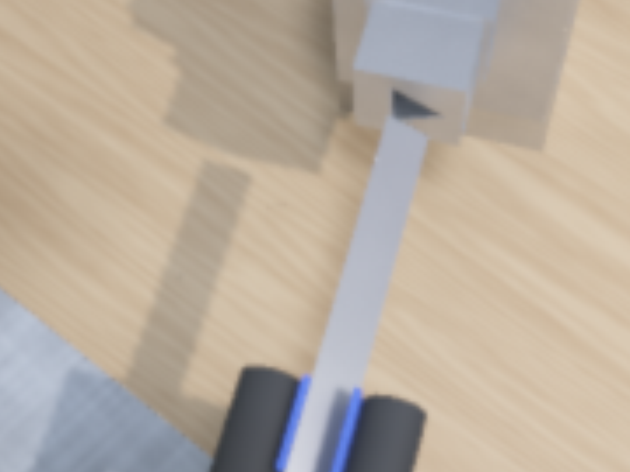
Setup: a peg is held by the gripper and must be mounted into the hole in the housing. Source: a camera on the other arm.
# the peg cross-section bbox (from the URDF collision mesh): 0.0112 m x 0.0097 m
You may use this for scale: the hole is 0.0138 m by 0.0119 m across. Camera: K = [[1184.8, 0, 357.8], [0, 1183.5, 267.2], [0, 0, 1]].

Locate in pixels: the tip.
[401, 129]
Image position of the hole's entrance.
[408, 108]
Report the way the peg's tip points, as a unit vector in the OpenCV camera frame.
[0.25, -0.88, 0.40]
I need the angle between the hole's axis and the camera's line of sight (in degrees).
58.3°
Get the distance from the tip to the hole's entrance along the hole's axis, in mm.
6.2 mm
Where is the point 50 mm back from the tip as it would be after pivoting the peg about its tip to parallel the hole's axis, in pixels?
[346, 325]
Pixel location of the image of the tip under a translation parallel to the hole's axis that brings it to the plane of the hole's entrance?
[408, 107]
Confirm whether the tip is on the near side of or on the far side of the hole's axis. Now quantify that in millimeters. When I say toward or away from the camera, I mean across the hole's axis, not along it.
Near side, 0.7 mm
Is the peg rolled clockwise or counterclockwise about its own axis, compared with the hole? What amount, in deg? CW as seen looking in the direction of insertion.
Can't tell exactly from this view: probably between 22.0° clockwise and 11.0° counterclockwise. A closer look or another angle would help.
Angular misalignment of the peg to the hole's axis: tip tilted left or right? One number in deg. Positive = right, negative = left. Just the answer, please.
0.0
